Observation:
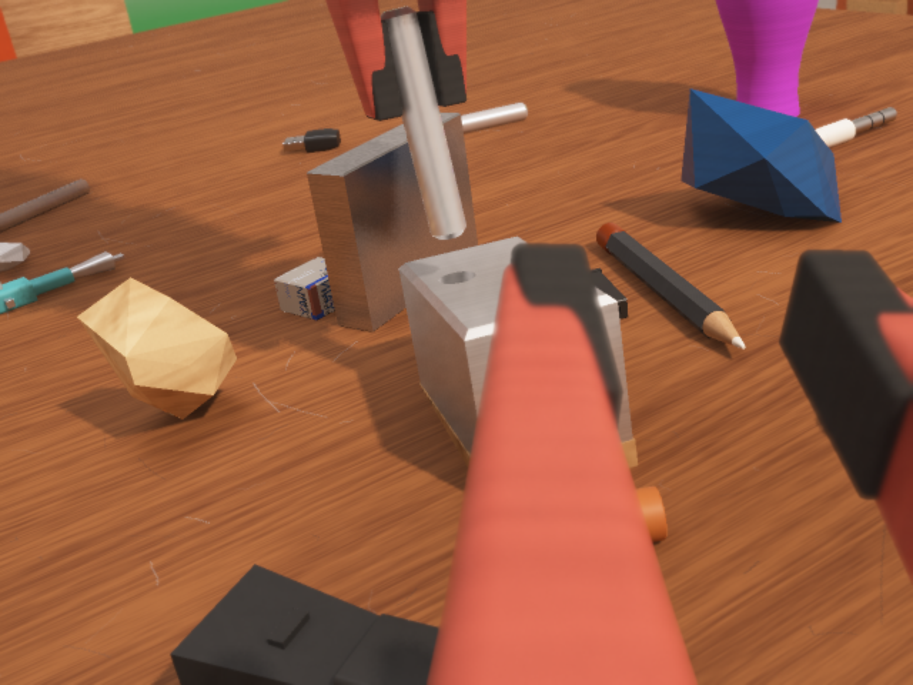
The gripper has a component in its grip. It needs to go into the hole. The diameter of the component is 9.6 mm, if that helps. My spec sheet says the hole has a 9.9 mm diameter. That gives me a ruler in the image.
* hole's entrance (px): (457, 277)
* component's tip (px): (450, 236)
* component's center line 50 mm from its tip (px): (402, 41)
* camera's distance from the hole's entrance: 26.8 cm
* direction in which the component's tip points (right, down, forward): [0.23, 0.91, 0.34]
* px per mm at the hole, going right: 3.8
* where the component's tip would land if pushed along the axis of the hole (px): (457, 277)
